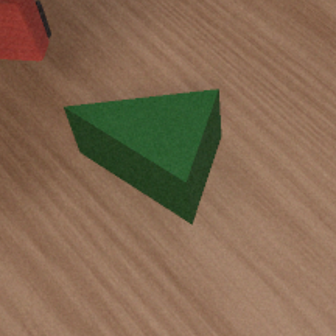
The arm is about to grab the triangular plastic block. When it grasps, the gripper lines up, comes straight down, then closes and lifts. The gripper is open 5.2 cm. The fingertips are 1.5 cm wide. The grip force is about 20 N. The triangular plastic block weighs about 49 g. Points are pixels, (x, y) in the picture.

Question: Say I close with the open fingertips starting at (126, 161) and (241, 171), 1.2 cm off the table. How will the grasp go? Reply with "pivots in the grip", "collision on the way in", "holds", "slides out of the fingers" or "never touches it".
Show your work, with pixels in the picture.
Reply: Way in: a finger hits the triangular plastic block at (115, 139).
Answer: collision on the way in
